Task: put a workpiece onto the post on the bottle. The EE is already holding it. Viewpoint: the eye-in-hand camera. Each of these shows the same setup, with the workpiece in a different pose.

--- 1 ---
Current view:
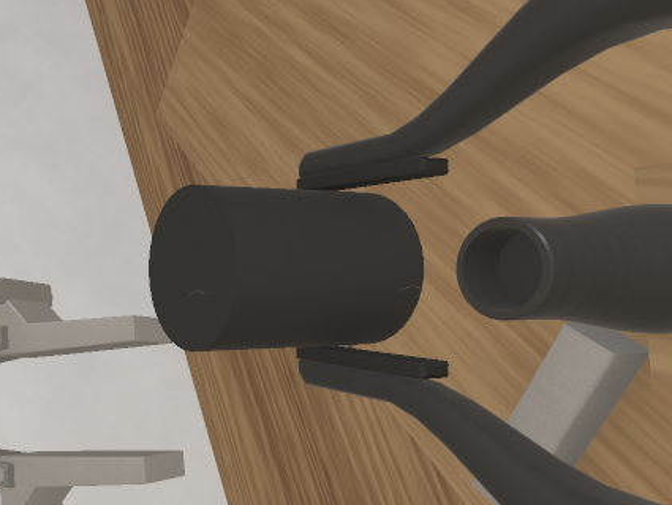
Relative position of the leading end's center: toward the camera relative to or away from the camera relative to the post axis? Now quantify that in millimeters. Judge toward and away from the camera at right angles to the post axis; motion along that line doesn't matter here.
0.0 mm

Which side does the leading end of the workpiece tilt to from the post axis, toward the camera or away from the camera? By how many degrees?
0°

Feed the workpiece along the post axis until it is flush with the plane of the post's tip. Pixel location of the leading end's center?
(500, 268)

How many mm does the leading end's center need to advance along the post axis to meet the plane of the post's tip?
29.5 mm

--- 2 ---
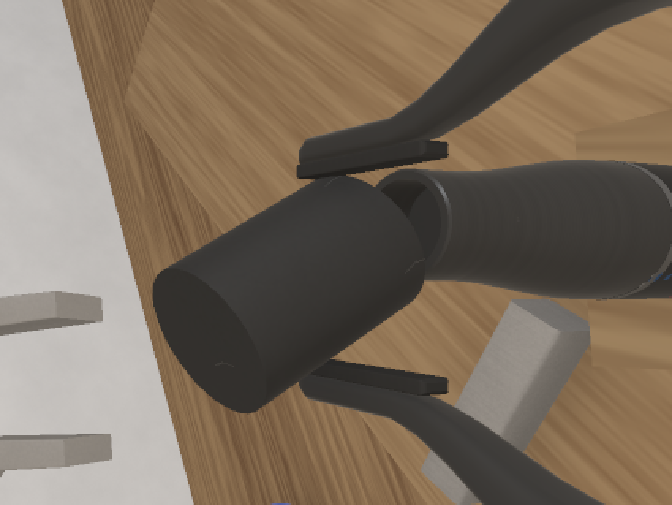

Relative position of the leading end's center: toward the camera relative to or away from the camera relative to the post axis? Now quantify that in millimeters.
Away, 1.3 mm

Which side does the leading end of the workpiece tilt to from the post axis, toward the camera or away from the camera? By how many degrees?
Away, 2°

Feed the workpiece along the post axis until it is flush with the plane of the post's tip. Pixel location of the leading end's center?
(394, 243)

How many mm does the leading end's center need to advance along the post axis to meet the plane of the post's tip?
7.3 mm

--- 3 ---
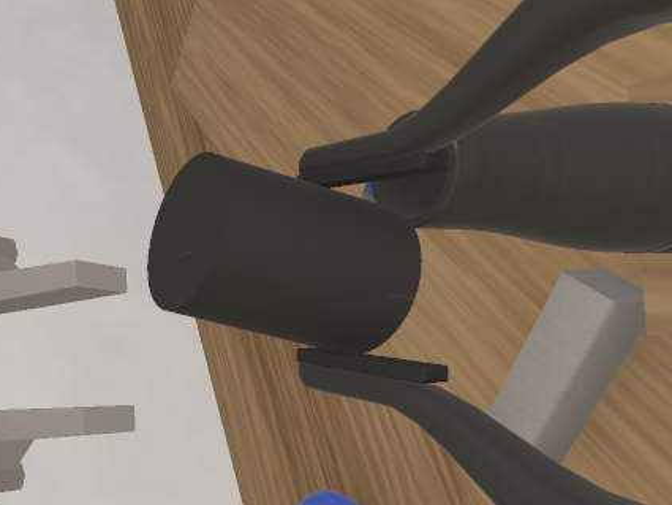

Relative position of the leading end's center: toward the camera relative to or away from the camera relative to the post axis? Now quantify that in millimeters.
Away, 3.3 mm

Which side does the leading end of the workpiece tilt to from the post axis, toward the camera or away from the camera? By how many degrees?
Toward, 1°

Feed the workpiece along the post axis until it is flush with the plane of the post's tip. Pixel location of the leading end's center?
(387, 280)

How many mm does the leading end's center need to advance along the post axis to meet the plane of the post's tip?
4.4 mm

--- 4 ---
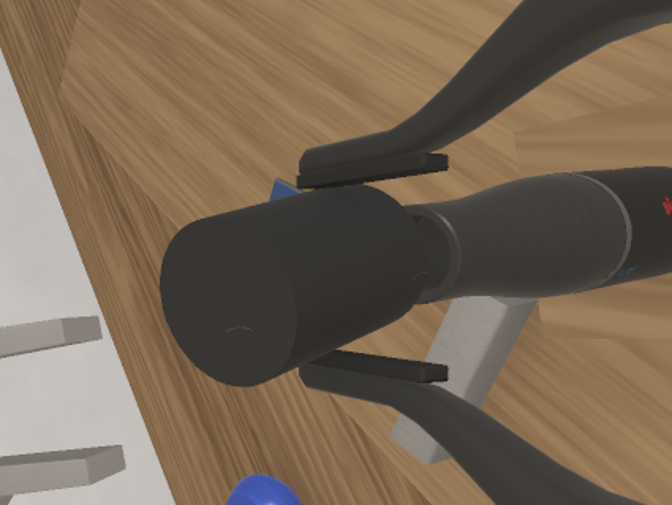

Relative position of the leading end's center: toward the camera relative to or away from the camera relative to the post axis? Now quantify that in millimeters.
Toward, 4.4 mm

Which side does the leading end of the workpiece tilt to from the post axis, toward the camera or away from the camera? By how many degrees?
Away, 7°

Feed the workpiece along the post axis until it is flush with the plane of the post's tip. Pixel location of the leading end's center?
(433, 245)

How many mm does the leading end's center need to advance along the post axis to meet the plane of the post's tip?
19.5 mm

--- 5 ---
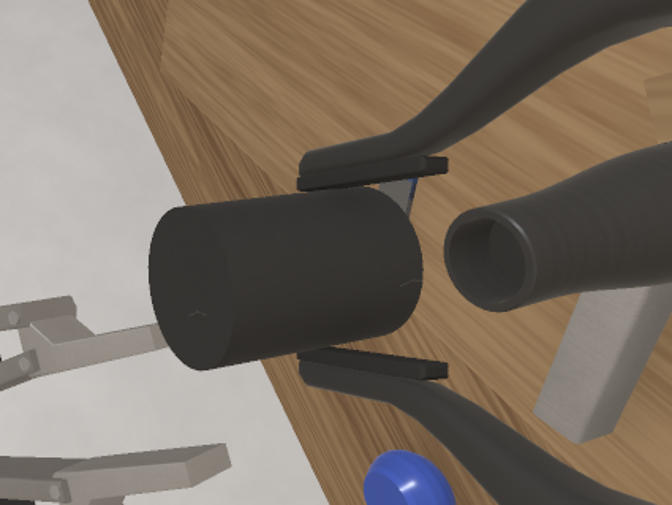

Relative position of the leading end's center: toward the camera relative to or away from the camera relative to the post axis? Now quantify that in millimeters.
Toward, 1.5 mm

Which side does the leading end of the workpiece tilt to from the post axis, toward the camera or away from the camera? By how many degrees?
Away, 4°

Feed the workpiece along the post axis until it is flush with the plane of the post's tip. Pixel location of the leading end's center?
(483, 231)

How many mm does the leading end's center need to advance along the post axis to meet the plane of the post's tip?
23.7 mm

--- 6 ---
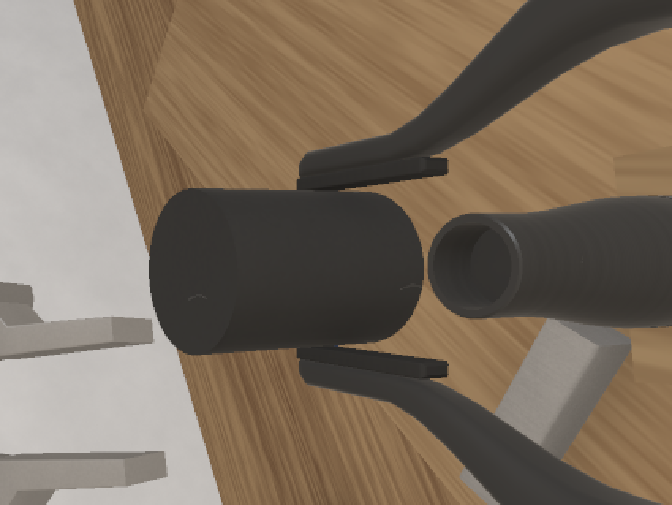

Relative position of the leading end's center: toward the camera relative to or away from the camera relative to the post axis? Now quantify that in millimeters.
0.0 mm

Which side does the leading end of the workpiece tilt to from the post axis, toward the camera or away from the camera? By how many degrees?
0°

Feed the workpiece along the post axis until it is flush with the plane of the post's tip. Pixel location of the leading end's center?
(470, 264)

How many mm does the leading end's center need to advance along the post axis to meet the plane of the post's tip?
22.6 mm

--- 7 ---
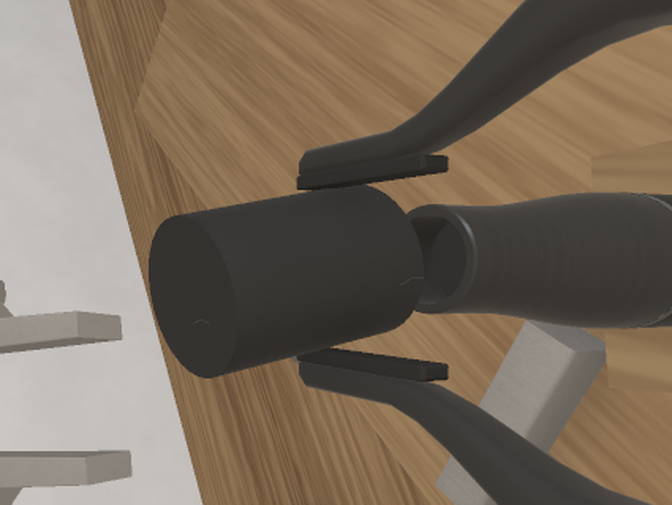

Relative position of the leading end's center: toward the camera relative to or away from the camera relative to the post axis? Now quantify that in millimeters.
Away, 0.4 mm

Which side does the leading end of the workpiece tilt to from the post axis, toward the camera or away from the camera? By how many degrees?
Toward, 1°

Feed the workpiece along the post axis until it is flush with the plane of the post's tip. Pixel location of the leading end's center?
(424, 259)

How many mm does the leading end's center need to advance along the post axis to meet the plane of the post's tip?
12.5 mm

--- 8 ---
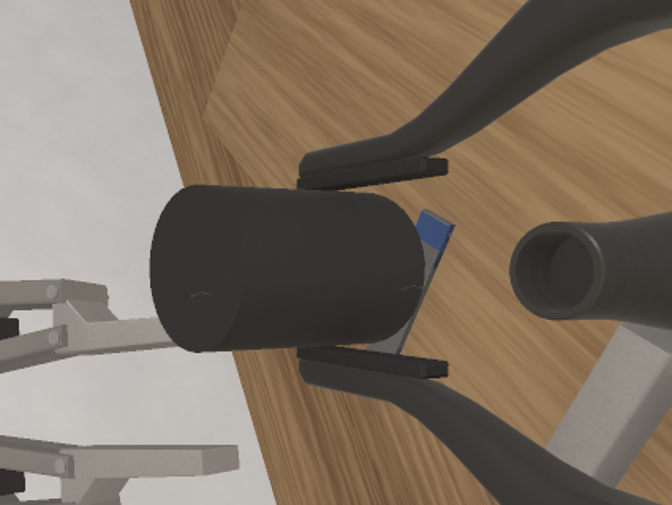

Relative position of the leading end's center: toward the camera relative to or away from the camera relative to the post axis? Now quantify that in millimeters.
Toward, 3.4 mm

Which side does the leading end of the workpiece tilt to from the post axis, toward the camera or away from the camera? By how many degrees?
Away, 5°

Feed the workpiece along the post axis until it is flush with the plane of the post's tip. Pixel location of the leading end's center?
(571, 268)

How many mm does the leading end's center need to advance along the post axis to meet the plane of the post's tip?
44.0 mm
